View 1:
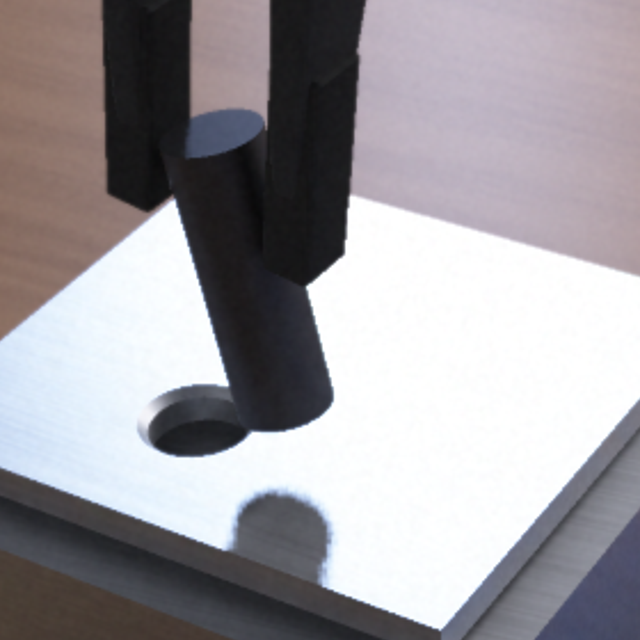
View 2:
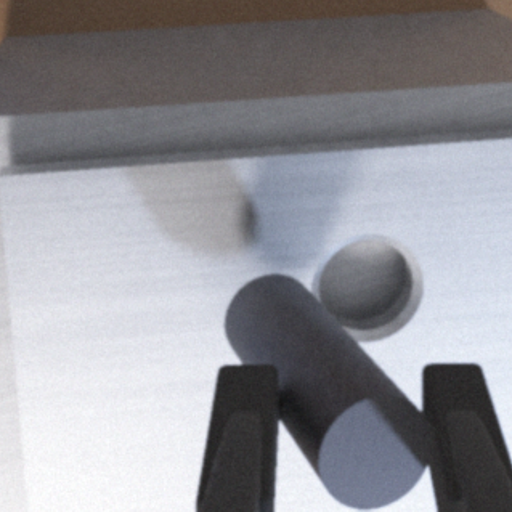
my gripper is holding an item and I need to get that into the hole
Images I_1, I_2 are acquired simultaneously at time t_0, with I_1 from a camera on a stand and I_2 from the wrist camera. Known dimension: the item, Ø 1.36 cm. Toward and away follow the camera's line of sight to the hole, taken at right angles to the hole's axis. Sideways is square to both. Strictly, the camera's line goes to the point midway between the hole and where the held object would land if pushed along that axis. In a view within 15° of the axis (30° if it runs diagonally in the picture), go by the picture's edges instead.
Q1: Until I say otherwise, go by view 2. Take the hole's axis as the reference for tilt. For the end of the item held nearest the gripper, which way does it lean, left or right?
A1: right
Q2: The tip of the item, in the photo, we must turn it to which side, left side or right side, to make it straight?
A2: right
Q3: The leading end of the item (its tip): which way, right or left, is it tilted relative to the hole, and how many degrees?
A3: Left, 10°
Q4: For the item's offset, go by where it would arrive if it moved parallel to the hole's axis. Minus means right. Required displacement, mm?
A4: -15 mm
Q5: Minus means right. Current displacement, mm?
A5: 15 mm
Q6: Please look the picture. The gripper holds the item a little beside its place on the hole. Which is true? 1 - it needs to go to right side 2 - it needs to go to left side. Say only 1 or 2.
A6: 1
